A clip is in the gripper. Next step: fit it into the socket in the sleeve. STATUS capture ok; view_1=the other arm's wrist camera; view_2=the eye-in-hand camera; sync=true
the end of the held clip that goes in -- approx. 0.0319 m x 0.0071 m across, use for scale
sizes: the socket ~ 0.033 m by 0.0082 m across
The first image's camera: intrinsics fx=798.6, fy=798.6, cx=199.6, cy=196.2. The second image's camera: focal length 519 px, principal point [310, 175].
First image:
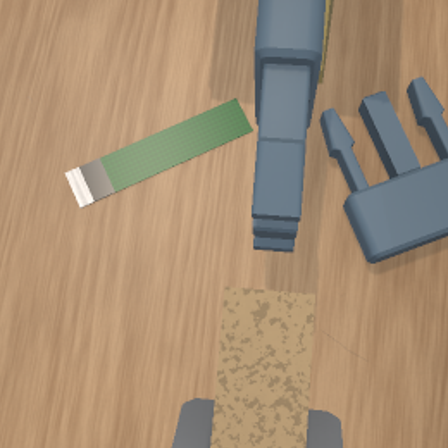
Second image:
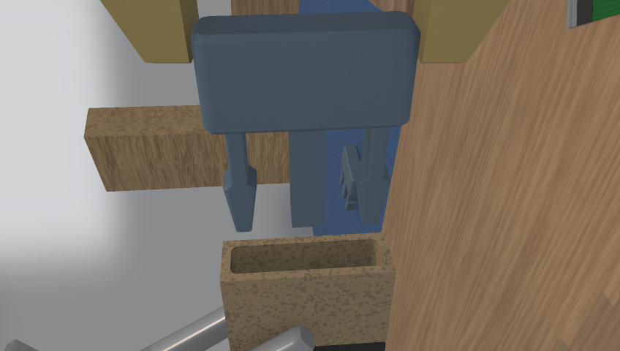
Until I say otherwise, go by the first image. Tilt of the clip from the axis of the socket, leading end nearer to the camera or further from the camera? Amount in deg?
0°

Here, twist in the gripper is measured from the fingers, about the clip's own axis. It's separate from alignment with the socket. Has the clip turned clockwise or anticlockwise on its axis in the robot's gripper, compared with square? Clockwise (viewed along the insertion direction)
anticlockwise

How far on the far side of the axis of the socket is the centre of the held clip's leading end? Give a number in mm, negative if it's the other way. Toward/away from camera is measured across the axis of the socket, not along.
0

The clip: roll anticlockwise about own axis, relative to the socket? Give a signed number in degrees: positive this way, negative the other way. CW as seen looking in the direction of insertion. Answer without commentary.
0
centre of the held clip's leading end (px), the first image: [274, 235]
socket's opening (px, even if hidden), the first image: [268, 305]
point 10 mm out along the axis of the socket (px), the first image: [273, 242]
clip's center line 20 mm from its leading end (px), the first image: [283, 117]
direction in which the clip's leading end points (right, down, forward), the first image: [-0.10, 0.97, -0.24]
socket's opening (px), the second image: [306, 255]
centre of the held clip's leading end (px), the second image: [306, 216]
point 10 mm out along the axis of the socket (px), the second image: [306, 221]
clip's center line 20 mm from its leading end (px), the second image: [306, 133]
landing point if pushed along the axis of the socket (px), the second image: [307, 255]
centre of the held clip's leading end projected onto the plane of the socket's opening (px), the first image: [269, 305]
